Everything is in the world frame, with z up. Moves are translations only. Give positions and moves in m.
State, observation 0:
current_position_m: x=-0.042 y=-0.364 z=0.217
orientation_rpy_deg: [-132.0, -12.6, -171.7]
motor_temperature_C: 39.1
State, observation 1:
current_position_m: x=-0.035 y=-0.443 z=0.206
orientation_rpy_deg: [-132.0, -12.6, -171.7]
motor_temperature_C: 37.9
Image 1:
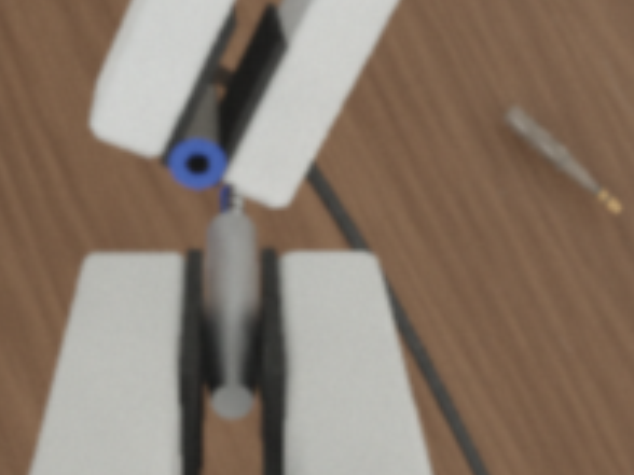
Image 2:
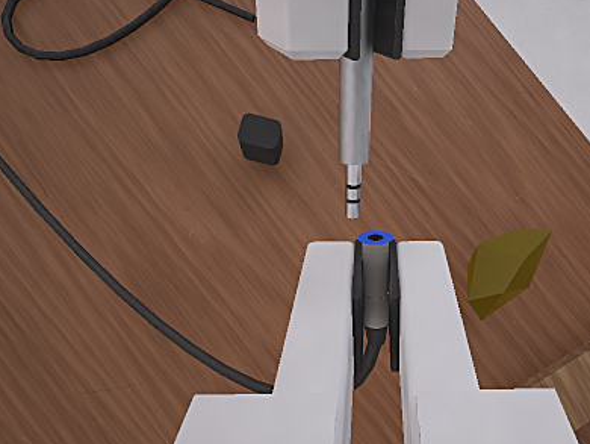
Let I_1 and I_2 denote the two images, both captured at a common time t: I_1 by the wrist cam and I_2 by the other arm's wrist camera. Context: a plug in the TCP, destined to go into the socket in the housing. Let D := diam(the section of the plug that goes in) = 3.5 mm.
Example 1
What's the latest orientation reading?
[-132.0, -12.6, -171.7]
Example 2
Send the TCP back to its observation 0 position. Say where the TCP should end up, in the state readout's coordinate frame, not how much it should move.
x=-0.042 y=-0.364 z=0.217
